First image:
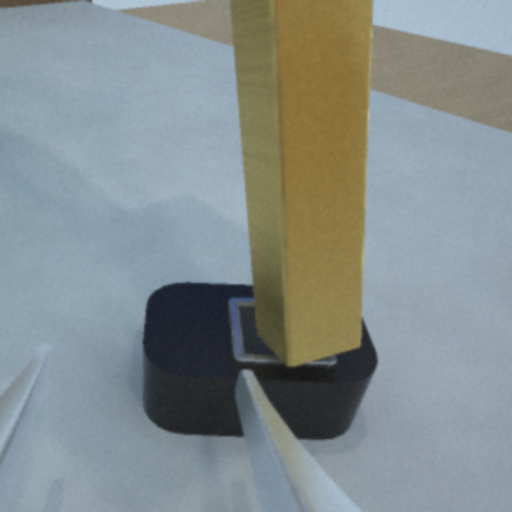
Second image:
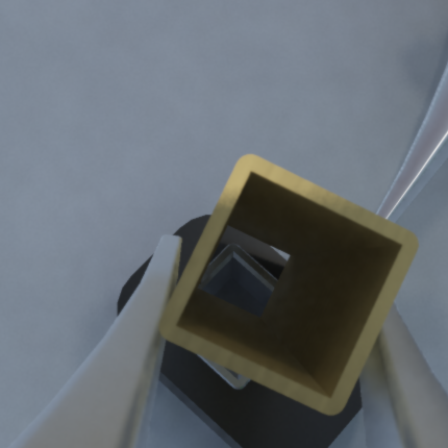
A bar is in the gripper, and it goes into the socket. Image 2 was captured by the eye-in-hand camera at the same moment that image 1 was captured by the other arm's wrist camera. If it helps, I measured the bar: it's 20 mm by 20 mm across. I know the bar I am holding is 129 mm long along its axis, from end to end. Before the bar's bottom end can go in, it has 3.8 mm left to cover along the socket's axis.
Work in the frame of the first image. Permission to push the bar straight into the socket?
Not yet. Tilt the bar's upper end 14° to the right and 8° toward the viewer, pivoting on its tip. Roll it 17° clockwise, as seen from its upper end. Shift the bar 7.5 mm to the left and 6.5 mm away from the viewer. Then guide it straight in.

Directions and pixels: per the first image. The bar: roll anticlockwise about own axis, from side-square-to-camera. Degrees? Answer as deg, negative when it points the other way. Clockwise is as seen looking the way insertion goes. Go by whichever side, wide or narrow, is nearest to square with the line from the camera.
27

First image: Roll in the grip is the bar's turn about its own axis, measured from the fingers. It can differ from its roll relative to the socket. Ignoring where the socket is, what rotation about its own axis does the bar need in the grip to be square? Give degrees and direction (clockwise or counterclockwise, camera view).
18° counterclockwise

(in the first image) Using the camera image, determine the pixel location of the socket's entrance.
(279, 327)

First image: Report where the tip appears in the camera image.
(306, 338)

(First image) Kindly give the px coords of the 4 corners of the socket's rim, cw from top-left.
(239, 303), (310, 306), (324, 355), (245, 352)

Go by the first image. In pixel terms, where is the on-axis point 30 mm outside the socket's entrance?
(302, 232)

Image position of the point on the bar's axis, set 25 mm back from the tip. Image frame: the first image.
(303, 247)

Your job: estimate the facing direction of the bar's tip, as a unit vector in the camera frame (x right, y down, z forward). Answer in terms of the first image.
[0.16, 0.85, 0.50]

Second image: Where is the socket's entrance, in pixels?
(235, 314)

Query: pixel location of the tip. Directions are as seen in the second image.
(244, 271)

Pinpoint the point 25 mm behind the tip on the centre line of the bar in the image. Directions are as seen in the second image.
(248, 272)

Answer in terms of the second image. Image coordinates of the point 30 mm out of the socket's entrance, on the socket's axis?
(239, 281)

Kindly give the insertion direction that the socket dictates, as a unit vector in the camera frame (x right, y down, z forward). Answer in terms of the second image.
[-0.09, 0.32, 0.94]

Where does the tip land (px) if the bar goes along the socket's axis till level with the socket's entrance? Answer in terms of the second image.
(243, 275)

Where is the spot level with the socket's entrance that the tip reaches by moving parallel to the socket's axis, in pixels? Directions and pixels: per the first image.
(303, 349)
